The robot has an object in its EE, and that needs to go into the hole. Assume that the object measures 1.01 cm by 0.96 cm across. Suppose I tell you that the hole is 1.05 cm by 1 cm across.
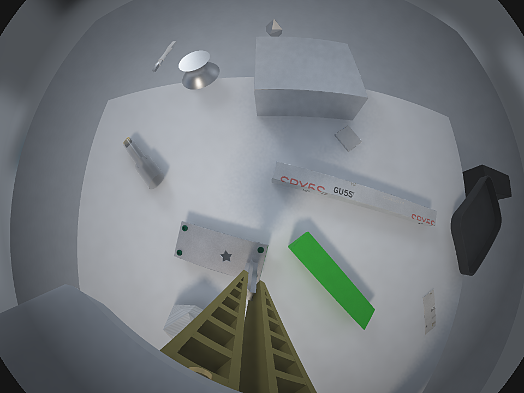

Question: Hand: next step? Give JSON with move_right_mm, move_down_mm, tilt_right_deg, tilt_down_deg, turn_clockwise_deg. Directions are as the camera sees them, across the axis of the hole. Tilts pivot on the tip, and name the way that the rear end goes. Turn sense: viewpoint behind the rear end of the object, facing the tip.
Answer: {"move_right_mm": -22.3, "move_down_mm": -6.3, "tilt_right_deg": -2, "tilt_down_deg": -9, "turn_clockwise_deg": -2}
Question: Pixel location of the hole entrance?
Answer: (226, 256)
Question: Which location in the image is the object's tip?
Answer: (251, 264)
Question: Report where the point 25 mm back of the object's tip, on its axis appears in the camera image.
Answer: (250, 276)
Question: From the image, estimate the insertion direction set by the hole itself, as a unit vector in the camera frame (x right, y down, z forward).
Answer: [0.04, 0.16, 0.99]
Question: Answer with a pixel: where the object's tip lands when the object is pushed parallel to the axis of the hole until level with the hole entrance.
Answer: (251, 264)
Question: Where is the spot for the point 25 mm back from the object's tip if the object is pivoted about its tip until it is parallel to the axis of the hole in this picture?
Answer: (248, 271)
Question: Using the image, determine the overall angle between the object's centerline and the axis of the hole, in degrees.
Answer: 9.6
